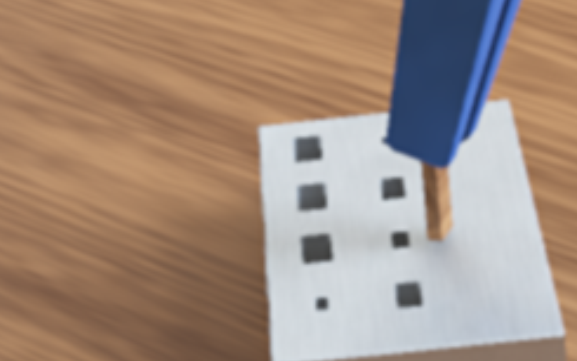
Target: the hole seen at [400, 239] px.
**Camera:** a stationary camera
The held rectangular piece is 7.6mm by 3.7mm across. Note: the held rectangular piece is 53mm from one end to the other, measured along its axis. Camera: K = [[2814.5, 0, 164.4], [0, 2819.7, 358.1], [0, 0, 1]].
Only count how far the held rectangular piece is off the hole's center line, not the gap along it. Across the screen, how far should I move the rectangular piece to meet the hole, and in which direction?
8.9 mm to the left
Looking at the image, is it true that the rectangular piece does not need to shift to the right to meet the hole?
Yes
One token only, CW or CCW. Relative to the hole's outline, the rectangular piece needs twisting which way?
CCW
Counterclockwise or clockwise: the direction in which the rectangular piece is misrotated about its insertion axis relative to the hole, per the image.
clockwise
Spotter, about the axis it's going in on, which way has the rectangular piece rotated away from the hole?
Clockwise
